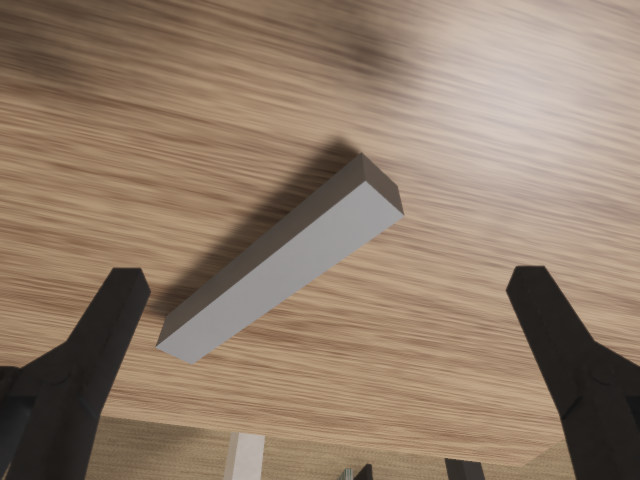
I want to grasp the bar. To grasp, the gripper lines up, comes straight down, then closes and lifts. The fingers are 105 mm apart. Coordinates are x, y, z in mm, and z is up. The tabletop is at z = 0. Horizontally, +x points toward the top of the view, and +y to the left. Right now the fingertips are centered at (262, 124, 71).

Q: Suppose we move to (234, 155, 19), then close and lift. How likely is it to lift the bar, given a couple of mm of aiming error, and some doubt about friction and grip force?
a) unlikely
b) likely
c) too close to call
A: c
